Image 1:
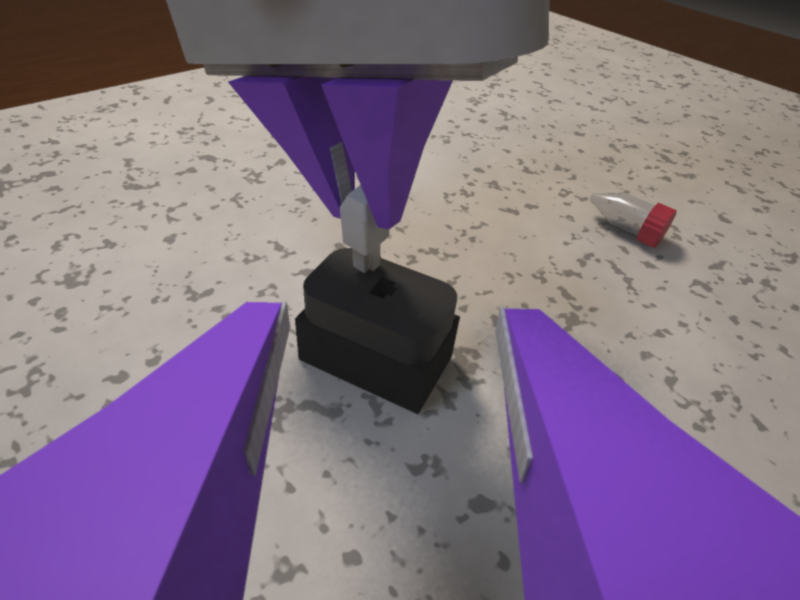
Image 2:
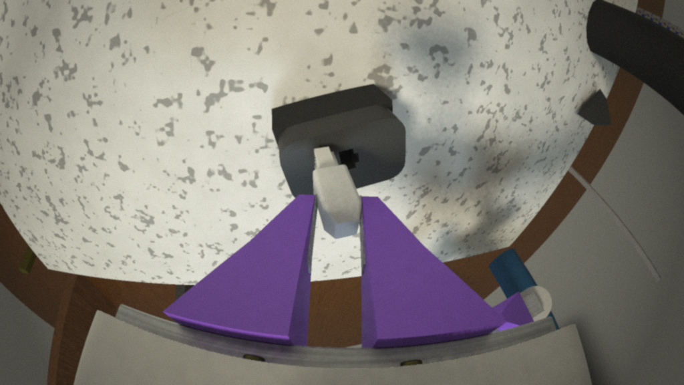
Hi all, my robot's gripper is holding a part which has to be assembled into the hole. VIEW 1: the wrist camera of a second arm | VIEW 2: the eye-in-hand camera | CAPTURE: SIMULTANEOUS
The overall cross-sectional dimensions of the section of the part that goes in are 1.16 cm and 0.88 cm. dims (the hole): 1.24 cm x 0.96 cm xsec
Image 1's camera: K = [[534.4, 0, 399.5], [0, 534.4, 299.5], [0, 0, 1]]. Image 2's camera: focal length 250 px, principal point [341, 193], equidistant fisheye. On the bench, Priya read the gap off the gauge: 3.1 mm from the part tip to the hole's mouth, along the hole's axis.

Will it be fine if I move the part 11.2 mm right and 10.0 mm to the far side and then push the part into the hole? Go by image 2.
No. Swing the part's rear end 8 degrees to the near side, pivoting on its tip. Roll it 10 degrees counterclockwise, as seen from its rear end. Then make that move, and push it straight in.
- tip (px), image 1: [367, 262]
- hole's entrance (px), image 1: [382, 287]
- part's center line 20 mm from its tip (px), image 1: [365, 230]
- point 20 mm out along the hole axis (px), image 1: [384, 252]
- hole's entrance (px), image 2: [347, 160]
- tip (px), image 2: [321, 156]
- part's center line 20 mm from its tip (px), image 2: [332, 188]
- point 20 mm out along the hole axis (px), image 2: [359, 185]
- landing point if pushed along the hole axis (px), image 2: [320, 153]
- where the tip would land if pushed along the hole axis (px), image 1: [366, 267]
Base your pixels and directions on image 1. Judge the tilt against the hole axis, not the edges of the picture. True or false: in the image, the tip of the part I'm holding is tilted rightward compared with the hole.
True
